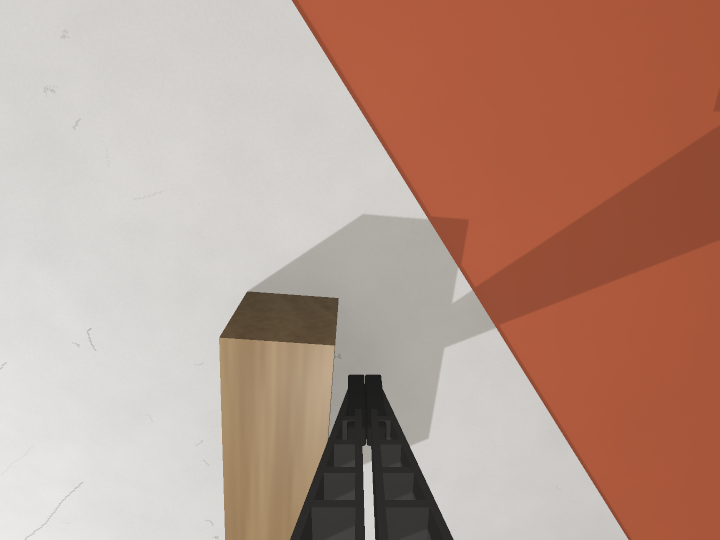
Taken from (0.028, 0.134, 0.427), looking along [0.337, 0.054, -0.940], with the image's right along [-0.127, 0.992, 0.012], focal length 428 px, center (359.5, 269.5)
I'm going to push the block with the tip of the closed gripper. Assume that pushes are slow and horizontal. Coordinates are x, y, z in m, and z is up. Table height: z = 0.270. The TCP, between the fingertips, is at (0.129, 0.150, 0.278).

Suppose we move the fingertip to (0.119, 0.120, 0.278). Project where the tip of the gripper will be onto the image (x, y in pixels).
(291, 352)

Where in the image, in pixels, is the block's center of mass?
(282, 423)

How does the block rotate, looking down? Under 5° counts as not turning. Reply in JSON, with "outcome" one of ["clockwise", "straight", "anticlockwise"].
{"outcome": "anticlockwise"}

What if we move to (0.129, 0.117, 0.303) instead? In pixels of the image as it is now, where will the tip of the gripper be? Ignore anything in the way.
(271, 414)

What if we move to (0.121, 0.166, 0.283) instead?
(406, 374)

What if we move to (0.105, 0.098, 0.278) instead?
(238, 315)
